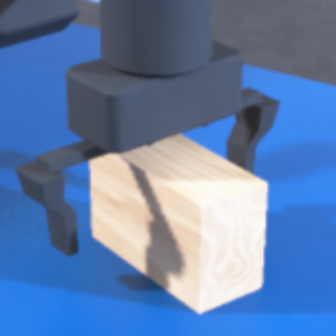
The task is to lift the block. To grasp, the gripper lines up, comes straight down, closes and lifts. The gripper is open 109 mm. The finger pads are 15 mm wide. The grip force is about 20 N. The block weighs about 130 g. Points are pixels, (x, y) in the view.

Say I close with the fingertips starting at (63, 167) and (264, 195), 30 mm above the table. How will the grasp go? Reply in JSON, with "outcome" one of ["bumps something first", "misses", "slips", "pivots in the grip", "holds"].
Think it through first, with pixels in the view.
Way in: clear.
The fingers overlap it by 28 mm from their tips.
They meet a corner or a slope.
That's too steep for friction to hold.
Answer: {"outcome": "slips"}
